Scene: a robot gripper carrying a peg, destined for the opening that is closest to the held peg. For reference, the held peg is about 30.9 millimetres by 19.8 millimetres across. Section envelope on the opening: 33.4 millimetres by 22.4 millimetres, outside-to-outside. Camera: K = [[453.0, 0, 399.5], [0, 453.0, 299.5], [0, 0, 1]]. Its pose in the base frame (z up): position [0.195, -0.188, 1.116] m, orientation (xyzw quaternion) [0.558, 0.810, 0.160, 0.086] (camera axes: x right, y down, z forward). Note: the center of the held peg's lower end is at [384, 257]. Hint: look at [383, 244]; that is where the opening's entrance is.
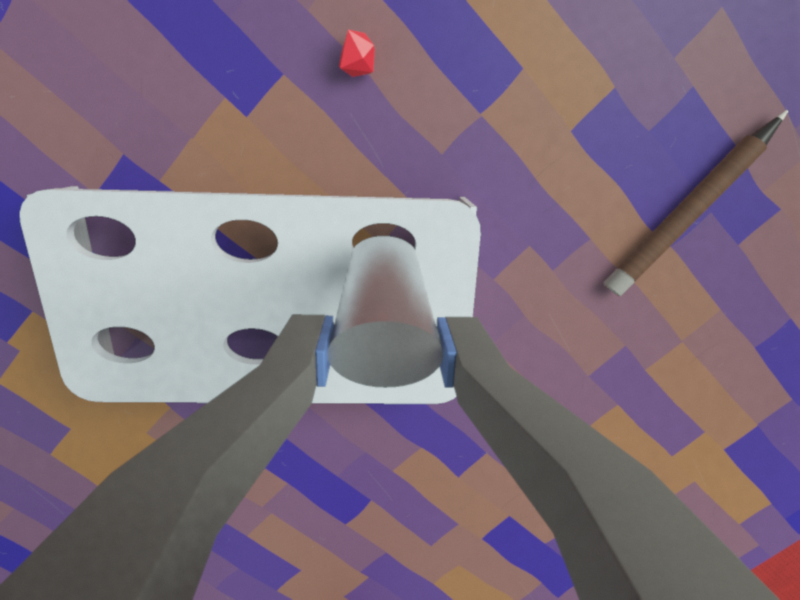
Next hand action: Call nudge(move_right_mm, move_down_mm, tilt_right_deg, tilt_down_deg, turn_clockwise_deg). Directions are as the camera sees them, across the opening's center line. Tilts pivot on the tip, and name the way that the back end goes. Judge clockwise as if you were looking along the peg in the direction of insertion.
nudge(0.0, -0.8, 0, 0, 0)
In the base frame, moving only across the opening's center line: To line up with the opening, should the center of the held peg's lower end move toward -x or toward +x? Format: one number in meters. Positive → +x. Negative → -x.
-0.0008
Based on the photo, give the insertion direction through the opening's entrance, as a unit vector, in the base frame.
[0.00, 0.00, -1.00]
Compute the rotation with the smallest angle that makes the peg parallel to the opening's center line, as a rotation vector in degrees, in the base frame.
[0, 0, 0]
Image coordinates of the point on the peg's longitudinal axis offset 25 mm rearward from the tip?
[384, 273]
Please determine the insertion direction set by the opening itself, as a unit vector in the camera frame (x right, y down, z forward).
[-0.04, -0.36, 0.93]
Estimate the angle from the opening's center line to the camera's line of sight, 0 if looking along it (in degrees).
13.9
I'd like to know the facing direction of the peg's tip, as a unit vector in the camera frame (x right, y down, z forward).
[-0.04, -0.36, 0.93]
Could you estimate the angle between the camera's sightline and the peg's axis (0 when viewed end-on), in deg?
15.4
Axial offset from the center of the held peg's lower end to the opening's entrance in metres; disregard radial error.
Hard to tell from nearly end-on: about 0.0040 to 0.0280 m. A look from the side would help.
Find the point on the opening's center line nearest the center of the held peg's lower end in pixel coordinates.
[384, 255]
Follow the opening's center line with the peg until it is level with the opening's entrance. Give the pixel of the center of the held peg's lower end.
[383, 246]
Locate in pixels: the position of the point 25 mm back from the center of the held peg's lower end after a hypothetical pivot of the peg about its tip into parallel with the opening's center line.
[384, 273]
